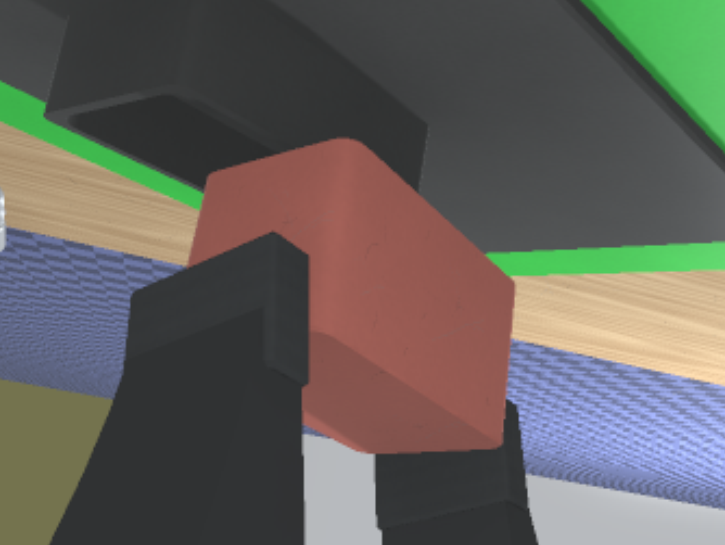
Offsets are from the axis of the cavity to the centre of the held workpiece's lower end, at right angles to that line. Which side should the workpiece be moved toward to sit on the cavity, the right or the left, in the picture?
left
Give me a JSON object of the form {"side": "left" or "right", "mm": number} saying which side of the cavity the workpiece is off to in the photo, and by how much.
{"side": "right", "mm": 18.6}
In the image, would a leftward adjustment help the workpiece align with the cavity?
Yes
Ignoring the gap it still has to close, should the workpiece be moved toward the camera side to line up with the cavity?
No
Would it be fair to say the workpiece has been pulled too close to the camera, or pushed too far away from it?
pulled
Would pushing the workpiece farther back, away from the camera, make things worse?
No
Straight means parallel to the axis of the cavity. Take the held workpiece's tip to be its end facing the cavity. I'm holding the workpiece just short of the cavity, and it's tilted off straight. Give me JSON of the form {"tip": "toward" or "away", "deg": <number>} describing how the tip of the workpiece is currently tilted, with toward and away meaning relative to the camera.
{"tip": "away", "deg": 11}
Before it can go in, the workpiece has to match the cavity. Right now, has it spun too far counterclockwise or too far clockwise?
clockwise
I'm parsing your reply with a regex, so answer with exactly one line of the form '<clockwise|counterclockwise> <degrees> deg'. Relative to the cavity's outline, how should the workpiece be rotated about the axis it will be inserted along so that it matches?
counterclockwise 2 deg
